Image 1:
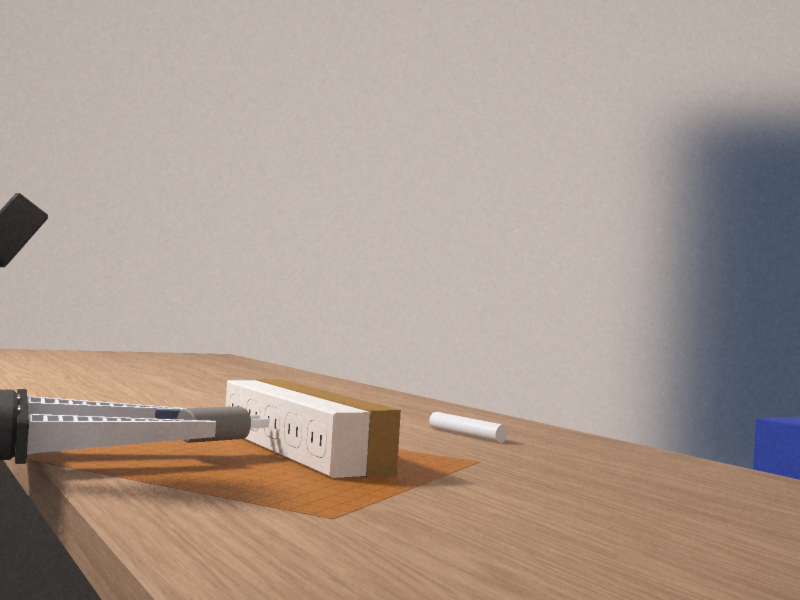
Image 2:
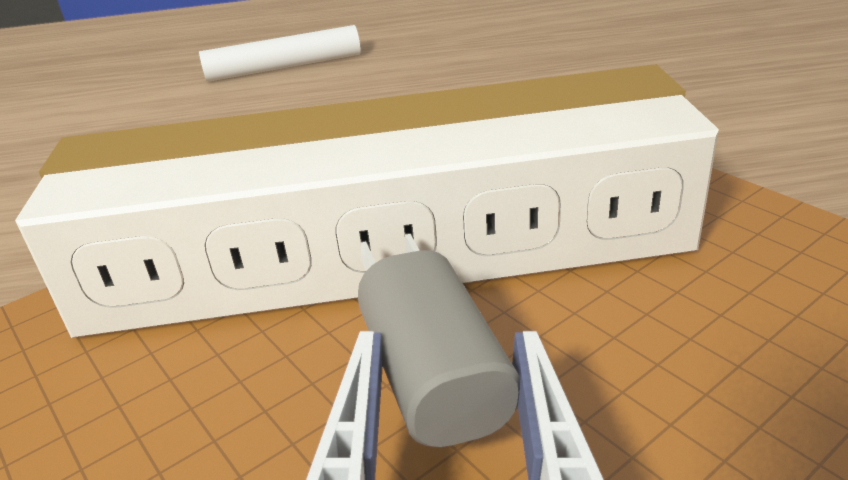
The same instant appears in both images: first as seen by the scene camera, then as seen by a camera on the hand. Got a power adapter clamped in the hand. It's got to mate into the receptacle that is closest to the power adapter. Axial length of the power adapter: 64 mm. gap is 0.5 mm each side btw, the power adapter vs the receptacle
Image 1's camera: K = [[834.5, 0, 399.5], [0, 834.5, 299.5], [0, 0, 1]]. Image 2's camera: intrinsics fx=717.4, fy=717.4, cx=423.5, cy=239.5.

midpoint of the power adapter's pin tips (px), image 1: (264, 421)
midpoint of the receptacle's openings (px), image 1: (271, 422)
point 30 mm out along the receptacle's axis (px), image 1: (232, 423)
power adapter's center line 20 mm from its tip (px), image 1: (240, 422)
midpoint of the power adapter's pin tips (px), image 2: (385, 246)
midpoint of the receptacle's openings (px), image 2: (387, 238)
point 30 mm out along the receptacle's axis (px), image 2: (396, 303)
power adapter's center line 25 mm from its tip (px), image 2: (412, 299)
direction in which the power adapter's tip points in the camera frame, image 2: [-0.31, -0.52, 0.80]
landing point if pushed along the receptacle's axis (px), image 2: (384, 235)
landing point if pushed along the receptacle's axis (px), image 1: (271, 420)
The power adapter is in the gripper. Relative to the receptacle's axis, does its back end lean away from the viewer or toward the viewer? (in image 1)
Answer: toward
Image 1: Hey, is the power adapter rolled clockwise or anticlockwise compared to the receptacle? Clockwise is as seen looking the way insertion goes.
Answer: clockwise
